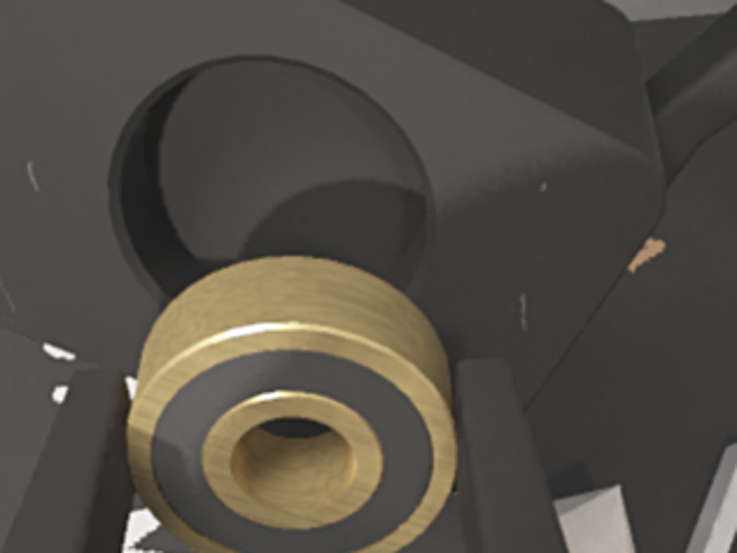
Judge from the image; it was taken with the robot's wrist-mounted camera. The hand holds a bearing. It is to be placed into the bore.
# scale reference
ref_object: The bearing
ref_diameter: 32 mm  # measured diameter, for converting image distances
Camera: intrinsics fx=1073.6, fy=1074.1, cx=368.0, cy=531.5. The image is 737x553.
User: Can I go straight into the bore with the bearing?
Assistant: No. Tilt the bearing's back end 7° to the left, pivoting on its leading end. Shift the bearing 7.1 mm to the left and 10.4 mm toward the viewer. Then guide it straight in.
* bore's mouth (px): x=271, y=223
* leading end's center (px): x=295, y=394
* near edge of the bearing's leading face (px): x=335, y=262
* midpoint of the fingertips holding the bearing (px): x=294, y=412
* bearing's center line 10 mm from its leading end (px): x=293, y=457
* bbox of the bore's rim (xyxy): [118, 66, 426, 352]
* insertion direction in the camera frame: [0.10, -0.70, 0.71]
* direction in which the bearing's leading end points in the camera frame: [-0.03, -0.70, 0.71]
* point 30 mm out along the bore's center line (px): x=214, y=399
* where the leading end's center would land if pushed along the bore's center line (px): x=312, y=323
